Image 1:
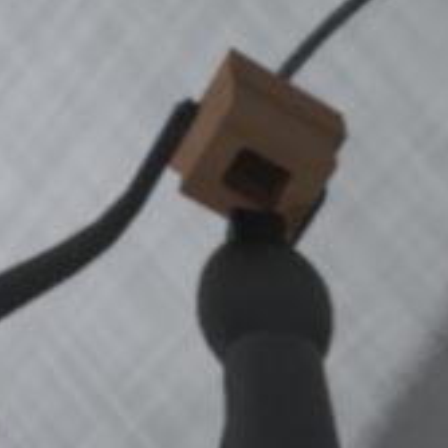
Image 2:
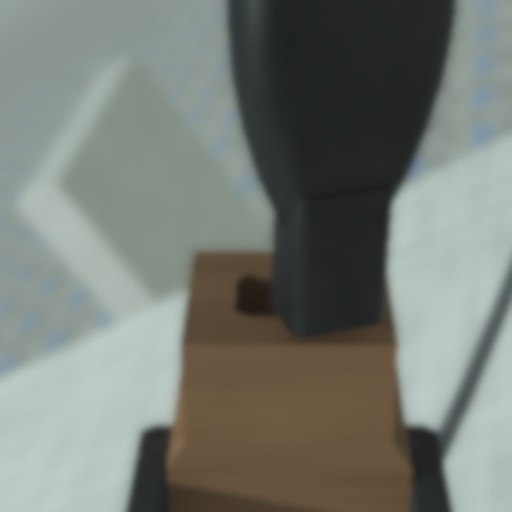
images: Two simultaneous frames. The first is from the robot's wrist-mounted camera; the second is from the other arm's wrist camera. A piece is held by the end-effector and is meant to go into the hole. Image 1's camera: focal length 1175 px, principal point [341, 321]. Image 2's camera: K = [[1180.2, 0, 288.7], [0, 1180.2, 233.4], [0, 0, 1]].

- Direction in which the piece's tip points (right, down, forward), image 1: [-0.11, -0.44, 0.89]
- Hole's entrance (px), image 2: [289, 294]
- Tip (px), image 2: [326, 314]
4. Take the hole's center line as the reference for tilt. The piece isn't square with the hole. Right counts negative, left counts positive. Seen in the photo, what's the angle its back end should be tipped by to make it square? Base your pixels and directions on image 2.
2°
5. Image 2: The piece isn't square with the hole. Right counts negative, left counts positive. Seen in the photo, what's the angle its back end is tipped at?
-2°
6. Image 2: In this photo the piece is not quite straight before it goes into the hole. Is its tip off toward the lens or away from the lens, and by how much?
Toward the lens, 2°
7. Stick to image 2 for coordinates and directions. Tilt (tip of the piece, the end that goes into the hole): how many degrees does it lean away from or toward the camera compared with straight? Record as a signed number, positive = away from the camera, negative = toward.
-2°
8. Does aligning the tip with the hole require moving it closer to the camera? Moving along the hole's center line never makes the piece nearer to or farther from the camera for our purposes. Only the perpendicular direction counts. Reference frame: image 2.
No
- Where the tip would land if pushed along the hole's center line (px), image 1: [255, 222]
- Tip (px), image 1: [254, 227]
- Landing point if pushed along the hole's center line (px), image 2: [326, 332]
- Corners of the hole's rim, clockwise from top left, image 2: [237, 273], [341, 273], [344, 316], [234, 316]
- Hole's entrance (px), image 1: [257, 179]
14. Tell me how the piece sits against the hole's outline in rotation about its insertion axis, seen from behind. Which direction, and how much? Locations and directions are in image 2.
Counterclockwise, 22 degrees
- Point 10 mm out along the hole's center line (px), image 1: [257, 206]
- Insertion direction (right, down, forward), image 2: [0.00, 0.88, 0.48]
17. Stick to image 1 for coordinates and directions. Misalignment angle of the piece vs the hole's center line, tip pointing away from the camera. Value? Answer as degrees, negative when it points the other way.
1
